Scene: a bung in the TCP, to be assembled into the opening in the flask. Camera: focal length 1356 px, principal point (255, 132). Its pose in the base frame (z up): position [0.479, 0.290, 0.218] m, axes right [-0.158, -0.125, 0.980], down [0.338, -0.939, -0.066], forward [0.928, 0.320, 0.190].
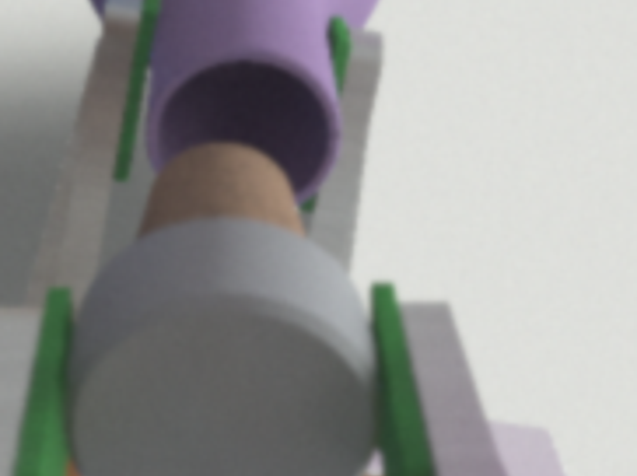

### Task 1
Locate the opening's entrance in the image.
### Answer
(243, 138)
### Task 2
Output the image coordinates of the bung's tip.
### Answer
(220, 206)
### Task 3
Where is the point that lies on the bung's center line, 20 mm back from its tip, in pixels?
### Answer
(221, 313)
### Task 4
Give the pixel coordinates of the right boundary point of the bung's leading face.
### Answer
(292, 204)
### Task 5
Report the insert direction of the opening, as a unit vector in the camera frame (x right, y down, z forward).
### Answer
[-0.03, -0.47, 0.88]
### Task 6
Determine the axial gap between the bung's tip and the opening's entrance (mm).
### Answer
13.6
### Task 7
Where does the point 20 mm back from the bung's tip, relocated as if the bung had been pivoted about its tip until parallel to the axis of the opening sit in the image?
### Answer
(221, 313)
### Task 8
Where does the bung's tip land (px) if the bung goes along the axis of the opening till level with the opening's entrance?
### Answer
(219, 147)
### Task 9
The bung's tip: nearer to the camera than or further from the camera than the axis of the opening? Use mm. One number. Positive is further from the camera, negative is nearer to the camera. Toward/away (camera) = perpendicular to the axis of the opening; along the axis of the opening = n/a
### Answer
1.1
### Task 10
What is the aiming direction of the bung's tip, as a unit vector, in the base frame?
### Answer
[0.66, 0.73, 0.17]
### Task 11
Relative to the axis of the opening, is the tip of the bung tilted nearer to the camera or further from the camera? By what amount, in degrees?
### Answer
0°
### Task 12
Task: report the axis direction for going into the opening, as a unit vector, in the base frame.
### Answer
[0.66, 0.73, 0.17]
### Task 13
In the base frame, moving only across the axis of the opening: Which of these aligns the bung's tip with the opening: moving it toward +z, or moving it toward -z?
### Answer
+z
